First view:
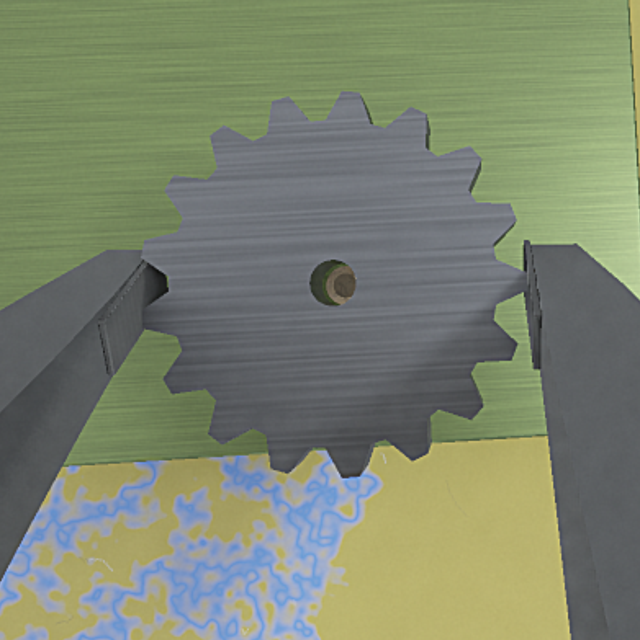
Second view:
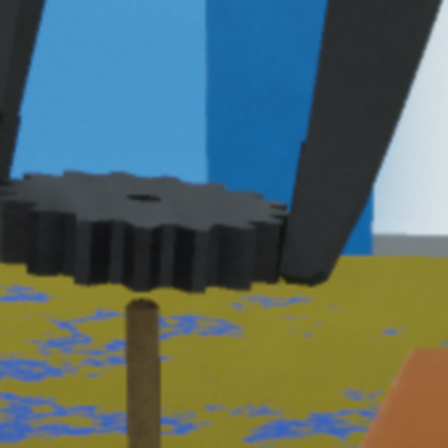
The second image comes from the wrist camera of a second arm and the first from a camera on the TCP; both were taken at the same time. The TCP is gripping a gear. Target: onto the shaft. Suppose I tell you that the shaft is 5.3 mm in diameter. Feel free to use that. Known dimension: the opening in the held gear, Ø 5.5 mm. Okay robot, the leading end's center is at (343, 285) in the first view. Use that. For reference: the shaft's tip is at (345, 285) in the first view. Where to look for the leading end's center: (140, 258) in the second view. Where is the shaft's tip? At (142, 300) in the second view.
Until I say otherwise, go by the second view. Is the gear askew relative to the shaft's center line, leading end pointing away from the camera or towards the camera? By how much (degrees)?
away, 2 deg
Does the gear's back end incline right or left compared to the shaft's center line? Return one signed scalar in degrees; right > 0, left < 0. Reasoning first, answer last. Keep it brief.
Leading end at (140, 258)
10 mm back along its center line: (144, 195)
If it were straight, that would be at (139, 194)
The difference has a component of 4.8 px right
At about 6.68 px/mm, that's 4.8 / 6.68 = 0.7 mm
Its back end leans asin(0.7 / 10) = 4° that way, so its leading end points left
=> 4
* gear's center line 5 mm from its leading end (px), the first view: (338, 284)
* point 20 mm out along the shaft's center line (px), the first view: (336, 283)
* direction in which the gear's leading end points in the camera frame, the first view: [0.01, 0.05, 1.00]
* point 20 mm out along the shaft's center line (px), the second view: (140, 172)
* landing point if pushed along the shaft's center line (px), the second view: (141, 300)
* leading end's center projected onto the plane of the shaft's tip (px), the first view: (346, 285)
